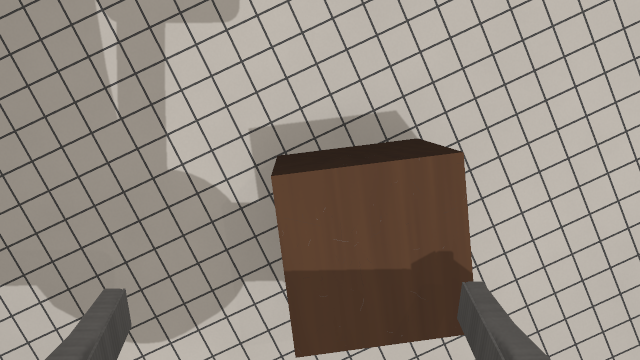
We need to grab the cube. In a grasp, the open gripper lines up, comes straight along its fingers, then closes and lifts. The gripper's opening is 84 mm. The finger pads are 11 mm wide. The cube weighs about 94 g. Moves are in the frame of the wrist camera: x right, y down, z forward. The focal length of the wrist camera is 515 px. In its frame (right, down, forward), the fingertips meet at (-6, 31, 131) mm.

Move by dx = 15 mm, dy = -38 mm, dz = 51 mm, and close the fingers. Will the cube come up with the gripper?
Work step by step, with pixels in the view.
Open fingertips: (226, 163) and (463, 161)
Their height above the table: 14 mm
Way in: clear.
The fingers overlap it by 42 mm from their tips.
Width at the pads: 55 mm
Once gripped, the pads press on it head-on.
Weight: about 94 g
Center of mass: (364, 233)
The pads can hold that.
Answer: Yes.
